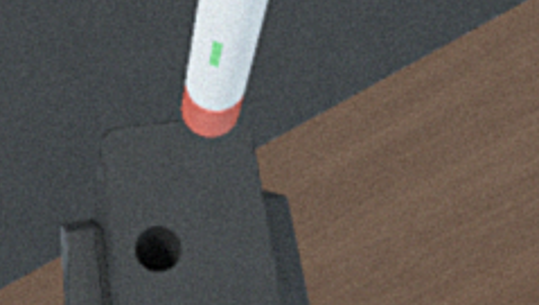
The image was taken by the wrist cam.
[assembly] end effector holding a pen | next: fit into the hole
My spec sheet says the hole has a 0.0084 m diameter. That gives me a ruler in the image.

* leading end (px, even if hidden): (209,112)
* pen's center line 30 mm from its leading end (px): (228,22)
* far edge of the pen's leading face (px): (214,93)
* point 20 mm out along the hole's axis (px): (167,213)
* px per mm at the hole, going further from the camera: 5.6
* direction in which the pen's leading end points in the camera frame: [-0.12, 0.49, 0.86]
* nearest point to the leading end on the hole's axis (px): (193,113)
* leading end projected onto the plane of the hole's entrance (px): (171,247)

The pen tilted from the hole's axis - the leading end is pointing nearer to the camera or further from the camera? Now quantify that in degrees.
further, 1°

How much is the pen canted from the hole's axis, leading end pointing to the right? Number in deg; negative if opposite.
+2
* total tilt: 2°
